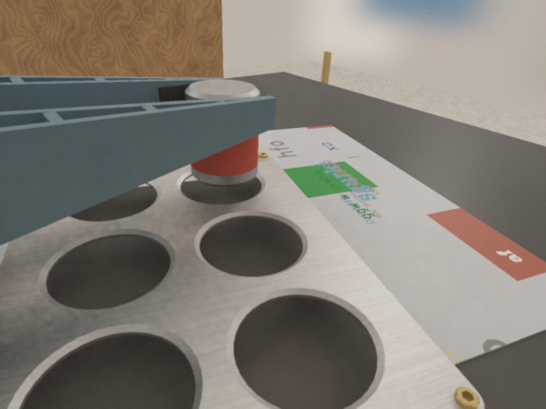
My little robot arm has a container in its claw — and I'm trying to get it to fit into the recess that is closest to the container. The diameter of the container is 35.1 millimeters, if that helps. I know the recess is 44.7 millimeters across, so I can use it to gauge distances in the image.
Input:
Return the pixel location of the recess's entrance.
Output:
[221, 182]
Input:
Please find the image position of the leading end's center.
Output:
[224, 173]
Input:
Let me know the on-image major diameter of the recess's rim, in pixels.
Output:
82 px
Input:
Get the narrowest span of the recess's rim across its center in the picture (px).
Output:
37 px
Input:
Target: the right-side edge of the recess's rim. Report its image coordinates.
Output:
[261, 181]
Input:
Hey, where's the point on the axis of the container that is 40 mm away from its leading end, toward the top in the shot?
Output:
[223, 98]
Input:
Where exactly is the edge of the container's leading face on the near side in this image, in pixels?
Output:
[225, 186]
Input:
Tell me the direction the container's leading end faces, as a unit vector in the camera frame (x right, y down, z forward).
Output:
[-0.04, 0.86, 0.50]
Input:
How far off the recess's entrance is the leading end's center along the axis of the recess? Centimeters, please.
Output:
0.77 cm
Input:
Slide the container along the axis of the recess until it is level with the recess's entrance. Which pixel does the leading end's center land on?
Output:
[225, 186]
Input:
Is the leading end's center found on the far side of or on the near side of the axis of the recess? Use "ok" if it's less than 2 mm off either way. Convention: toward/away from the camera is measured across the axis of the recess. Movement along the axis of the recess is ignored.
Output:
near side
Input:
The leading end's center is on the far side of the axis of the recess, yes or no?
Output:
no
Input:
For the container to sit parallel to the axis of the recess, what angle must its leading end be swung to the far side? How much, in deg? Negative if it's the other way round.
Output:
0
